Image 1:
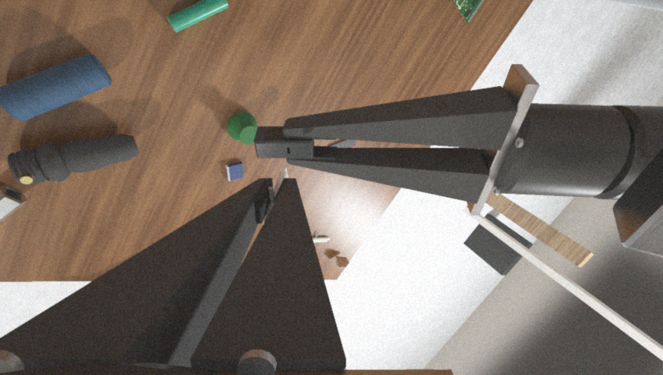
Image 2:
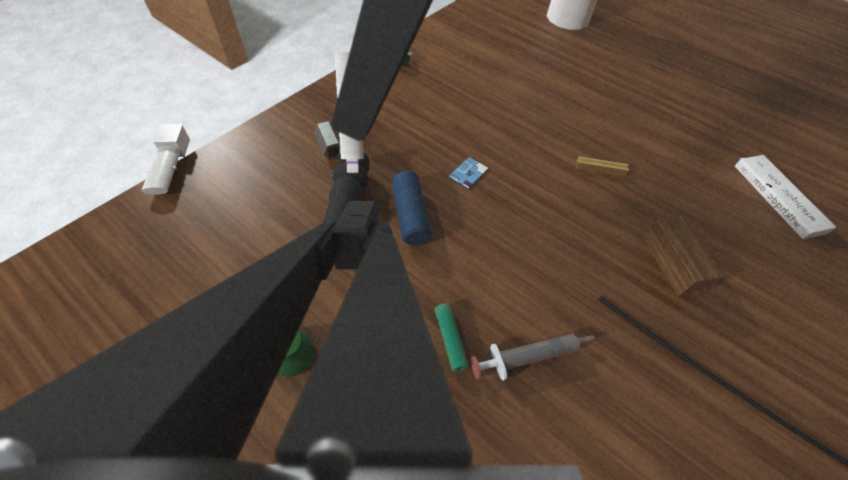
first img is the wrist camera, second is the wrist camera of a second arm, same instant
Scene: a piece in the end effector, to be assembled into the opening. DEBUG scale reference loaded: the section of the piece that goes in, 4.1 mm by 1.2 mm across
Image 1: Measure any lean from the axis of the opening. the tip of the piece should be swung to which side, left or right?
left
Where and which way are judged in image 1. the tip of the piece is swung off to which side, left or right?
right
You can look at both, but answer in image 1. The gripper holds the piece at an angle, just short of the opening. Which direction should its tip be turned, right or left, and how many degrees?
Left, 5 degrees
